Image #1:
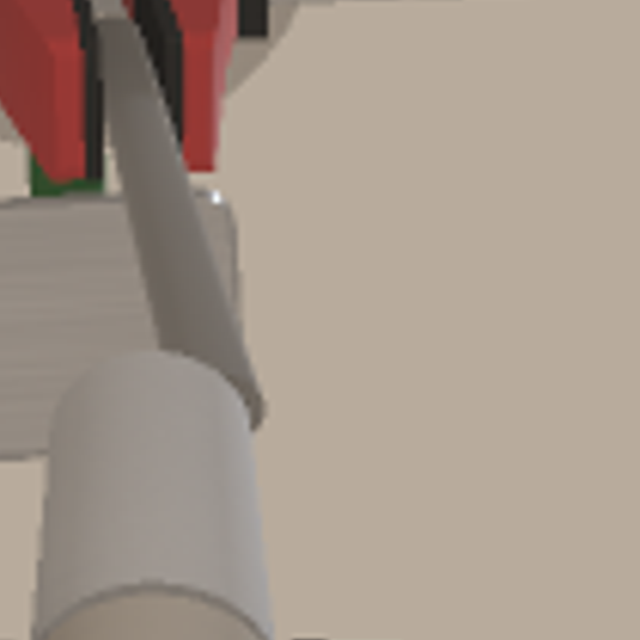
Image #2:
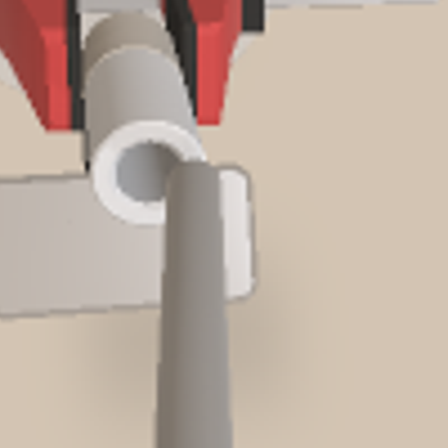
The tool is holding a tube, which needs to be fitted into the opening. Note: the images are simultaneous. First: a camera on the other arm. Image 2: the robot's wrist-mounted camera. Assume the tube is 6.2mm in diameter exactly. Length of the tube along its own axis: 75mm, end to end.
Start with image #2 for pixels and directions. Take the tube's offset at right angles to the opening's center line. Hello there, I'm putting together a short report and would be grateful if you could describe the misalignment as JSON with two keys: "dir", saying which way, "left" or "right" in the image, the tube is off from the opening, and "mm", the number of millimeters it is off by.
{"dir": "right", "mm": 4.8}
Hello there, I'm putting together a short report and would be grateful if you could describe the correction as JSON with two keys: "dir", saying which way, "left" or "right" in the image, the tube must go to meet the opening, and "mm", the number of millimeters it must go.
{"dir": "left", "mm": 4.8}
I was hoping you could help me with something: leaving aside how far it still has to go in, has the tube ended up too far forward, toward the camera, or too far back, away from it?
back
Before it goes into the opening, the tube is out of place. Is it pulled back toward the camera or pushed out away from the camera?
Pushed out
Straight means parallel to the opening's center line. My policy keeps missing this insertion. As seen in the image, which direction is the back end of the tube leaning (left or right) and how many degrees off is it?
Left, 7 degrees
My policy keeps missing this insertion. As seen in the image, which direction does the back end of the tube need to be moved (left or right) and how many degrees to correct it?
Right, 7 degrees
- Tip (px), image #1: (220, 413)
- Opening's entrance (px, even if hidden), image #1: (150, 435)
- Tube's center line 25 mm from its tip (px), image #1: (173, 247)
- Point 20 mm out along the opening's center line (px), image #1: (149, 292)
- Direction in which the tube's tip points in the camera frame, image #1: [0.11, 0.46, -0.88]
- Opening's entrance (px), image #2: (149, 175)
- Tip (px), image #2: (194, 183)
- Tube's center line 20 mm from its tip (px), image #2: (193, 277)
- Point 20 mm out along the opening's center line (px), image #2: (165, 265)
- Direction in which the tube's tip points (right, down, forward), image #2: [-0.03, -0.46, 0.89]
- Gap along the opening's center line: 0.0027 m
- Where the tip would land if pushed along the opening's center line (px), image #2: (191, 173)
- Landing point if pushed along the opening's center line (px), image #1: (222, 435)
